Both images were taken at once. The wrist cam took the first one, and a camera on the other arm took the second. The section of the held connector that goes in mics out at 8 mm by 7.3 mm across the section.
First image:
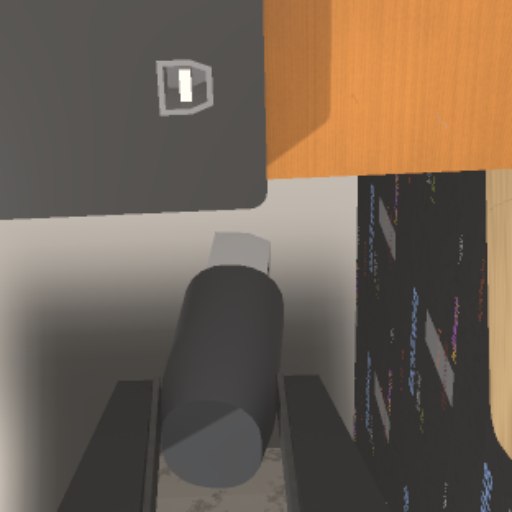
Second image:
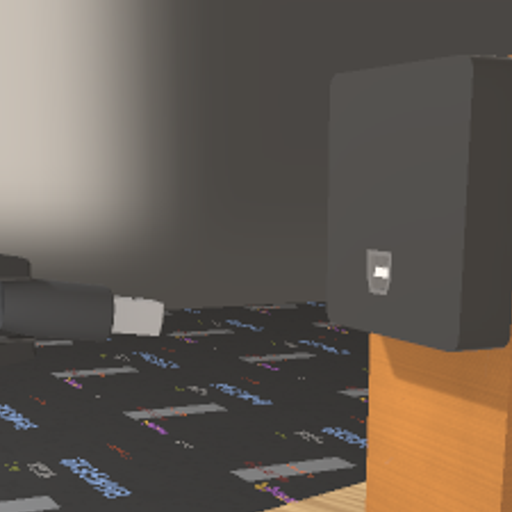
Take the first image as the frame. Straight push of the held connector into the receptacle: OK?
No. Tilt the held connector's rear end 7 degrees to the right, pivoting on its tip. Move the held connector 8.7 mm to the left and 3.8 mm toward the viewer. Then slide it straight in.
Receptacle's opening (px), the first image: (185, 87)
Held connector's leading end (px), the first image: (243, 257)
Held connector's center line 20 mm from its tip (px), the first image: (227, 350)
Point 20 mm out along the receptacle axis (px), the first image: (183, 128)
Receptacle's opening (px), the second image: (378, 272)
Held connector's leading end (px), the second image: (156, 318)
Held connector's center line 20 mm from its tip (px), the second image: (69, 310)
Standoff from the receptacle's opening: 56.0 mm
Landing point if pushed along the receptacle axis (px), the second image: (369, 306)
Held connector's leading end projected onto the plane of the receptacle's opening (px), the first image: (231, 105)
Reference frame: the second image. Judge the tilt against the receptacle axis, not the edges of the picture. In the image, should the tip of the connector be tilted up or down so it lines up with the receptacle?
up
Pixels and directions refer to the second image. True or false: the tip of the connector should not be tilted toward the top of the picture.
False
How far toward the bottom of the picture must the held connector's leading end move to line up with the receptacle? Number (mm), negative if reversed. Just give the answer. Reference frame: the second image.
-8.1
